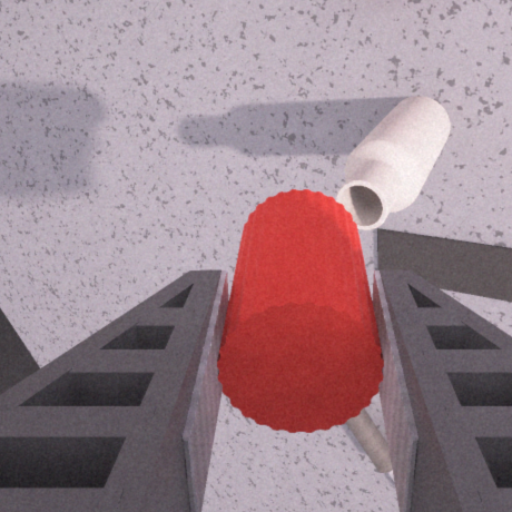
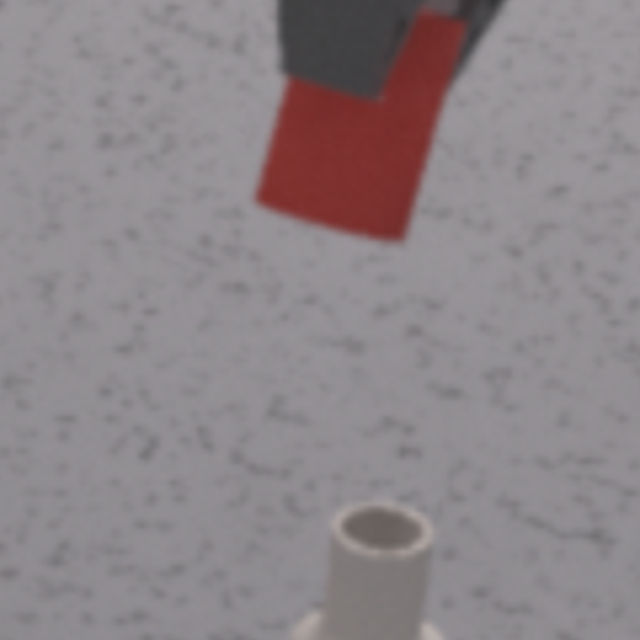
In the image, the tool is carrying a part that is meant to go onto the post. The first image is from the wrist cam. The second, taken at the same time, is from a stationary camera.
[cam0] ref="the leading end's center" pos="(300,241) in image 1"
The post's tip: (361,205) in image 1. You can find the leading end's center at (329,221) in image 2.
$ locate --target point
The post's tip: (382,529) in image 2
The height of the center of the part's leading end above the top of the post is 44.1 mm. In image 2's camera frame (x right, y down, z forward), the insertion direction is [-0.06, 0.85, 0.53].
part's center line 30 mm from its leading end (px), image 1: (300,367)
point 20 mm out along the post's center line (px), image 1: (335,241)
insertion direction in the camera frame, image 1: [0.40, -0.29, 0.87]
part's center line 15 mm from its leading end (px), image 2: (358,114)
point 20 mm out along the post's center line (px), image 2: (396,406)
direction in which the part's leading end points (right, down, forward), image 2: [-0.26, 0.95, 0.18]
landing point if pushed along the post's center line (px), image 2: (301,497)
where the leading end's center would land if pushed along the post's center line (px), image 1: (369,160)
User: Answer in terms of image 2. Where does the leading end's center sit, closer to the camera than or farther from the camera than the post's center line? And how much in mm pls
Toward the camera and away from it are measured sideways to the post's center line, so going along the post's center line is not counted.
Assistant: farther, 6.3 mm
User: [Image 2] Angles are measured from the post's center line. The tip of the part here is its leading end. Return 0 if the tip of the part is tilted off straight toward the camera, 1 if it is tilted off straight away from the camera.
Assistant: 0
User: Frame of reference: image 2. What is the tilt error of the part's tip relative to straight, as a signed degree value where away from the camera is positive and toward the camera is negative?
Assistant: -22°
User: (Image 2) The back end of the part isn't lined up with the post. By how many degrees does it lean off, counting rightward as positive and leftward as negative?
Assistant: +9°
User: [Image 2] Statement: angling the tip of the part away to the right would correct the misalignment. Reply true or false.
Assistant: true
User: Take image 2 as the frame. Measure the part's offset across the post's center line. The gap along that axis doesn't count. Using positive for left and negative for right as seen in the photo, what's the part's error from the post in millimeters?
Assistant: +11.8 mm
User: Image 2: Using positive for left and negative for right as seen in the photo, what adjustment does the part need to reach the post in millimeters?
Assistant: -11.8 mm
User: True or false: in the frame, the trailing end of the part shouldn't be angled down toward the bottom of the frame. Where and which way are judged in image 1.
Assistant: True
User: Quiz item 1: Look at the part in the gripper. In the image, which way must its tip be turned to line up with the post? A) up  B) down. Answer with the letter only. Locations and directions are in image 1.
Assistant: B
